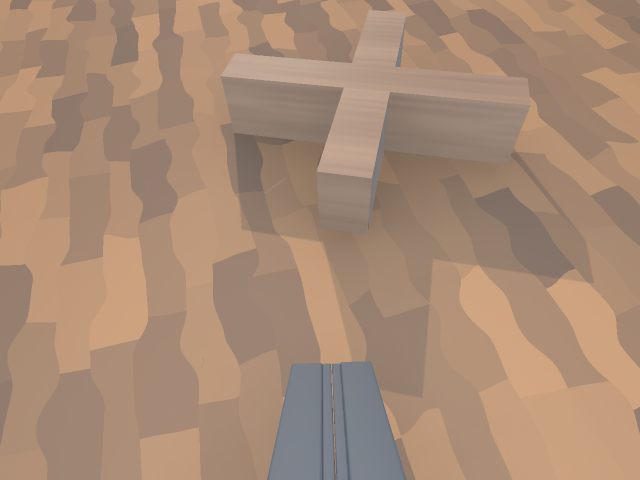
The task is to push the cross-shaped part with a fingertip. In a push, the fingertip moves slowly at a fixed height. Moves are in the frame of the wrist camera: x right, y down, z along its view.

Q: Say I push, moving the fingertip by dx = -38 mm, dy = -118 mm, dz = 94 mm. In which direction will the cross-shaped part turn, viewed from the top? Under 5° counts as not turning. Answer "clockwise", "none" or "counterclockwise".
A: clockwise

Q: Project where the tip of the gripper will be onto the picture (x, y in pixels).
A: (242, 54)

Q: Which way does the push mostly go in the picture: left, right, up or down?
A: up

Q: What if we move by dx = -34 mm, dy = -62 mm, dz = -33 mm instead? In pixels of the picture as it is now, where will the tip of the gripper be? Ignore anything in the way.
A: (124, 66)

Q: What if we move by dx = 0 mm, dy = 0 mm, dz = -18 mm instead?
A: (333, 412)
